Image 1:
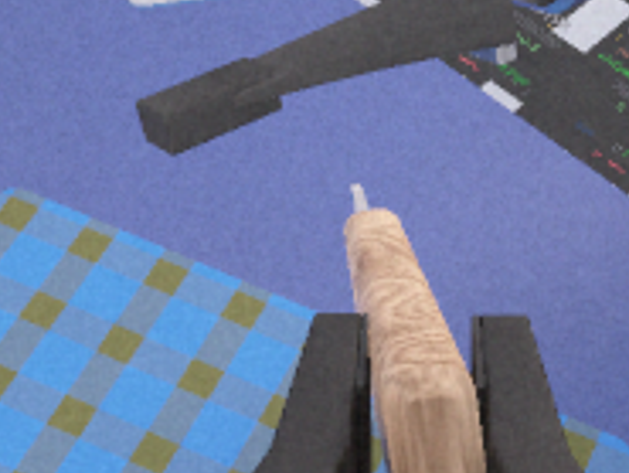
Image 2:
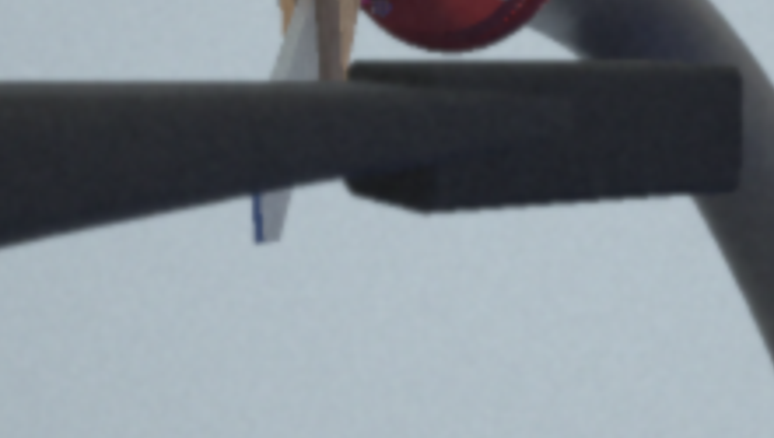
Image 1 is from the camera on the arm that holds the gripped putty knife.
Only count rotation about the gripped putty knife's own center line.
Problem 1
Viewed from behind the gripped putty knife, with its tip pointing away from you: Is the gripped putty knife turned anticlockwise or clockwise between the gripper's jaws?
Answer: Anticlockwise

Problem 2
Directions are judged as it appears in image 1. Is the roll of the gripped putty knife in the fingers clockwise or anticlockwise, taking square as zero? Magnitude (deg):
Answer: 8° anticlockwise

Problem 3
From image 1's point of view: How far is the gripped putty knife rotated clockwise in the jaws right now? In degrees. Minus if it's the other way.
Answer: -8
